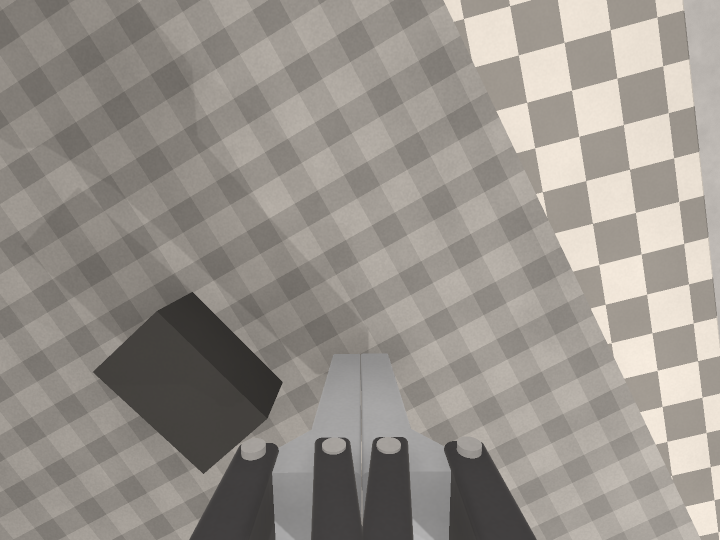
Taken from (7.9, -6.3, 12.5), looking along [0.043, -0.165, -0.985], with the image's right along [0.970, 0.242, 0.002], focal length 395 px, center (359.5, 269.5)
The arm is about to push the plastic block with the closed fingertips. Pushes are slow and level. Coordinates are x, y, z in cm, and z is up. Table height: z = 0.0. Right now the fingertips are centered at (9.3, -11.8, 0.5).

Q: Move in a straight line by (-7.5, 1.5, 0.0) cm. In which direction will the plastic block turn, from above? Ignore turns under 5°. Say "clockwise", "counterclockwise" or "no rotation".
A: counterclockwise

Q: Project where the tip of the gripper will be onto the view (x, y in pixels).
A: (137, 278)

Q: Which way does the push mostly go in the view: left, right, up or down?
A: left

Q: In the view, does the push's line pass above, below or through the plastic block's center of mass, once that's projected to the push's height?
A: Above it

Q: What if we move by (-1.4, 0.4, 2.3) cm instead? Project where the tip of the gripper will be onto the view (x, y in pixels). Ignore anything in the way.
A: (314, 391)

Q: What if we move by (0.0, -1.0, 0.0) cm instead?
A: (353, 404)
